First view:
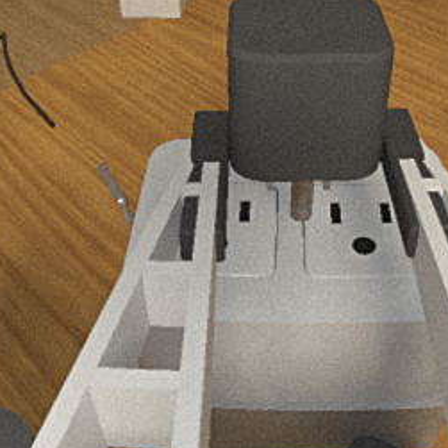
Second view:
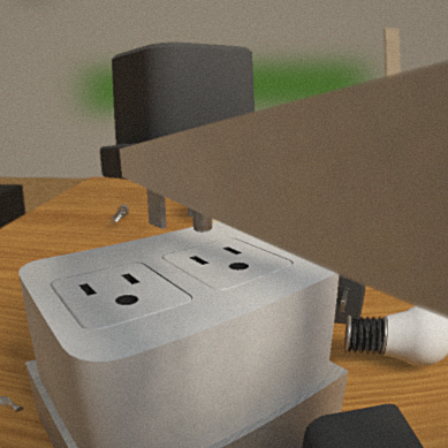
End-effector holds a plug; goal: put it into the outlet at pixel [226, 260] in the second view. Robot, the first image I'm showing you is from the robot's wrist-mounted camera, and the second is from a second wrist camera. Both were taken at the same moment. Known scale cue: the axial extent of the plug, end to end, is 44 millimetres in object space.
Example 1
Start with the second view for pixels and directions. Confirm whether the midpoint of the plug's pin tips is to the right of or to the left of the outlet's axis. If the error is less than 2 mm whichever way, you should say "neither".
left
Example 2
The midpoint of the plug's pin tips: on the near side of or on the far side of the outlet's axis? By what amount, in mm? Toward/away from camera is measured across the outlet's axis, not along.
near side, 13.7 mm
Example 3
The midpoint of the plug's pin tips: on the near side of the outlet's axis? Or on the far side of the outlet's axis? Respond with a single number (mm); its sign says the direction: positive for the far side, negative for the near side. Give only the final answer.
-13.7
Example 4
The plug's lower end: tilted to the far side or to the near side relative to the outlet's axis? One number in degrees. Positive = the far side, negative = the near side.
-2.2
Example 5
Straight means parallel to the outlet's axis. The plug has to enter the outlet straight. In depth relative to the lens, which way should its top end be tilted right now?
Toward the lens
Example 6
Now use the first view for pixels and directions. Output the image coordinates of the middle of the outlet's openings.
(362, 227)
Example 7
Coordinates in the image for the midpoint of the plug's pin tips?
(299, 197)
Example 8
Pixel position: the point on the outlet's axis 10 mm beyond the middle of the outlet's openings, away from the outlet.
(366, 199)
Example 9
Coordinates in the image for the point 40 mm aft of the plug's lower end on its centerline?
(307, 40)
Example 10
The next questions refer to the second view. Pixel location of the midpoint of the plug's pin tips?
(189, 225)
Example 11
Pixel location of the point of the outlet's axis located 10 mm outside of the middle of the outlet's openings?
(225, 228)
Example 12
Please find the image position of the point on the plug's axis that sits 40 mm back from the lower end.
(181, 68)
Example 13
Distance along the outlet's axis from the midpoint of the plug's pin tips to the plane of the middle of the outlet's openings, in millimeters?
15.6 mm
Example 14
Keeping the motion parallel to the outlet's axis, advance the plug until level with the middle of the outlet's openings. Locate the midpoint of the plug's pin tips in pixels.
(190, 280)
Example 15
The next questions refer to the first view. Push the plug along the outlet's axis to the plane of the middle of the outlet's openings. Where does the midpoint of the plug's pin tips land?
(296, 243)
